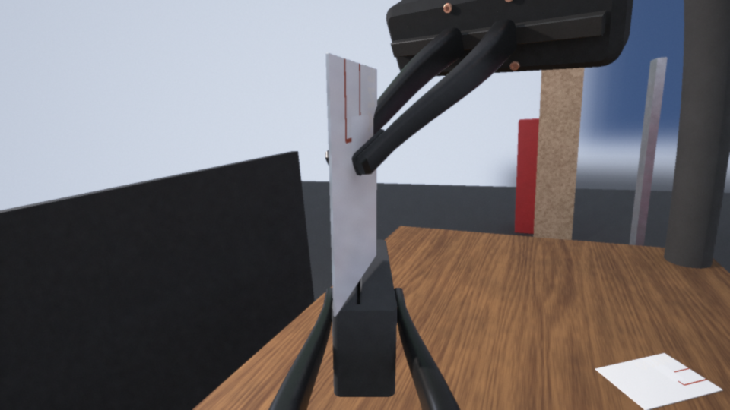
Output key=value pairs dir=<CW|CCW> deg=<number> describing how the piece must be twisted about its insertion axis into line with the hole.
dir=CCW deg=17
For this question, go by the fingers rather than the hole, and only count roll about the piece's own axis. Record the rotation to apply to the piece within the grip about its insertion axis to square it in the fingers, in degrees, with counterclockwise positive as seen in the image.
-24°
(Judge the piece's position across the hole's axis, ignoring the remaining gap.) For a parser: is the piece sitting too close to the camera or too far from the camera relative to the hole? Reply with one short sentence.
It is too close to the camera.
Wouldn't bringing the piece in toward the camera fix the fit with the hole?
No
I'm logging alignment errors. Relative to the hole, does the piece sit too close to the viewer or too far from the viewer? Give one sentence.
It sits too close to the viewer.
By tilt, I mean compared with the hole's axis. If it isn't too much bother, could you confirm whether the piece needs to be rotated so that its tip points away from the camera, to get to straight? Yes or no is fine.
No
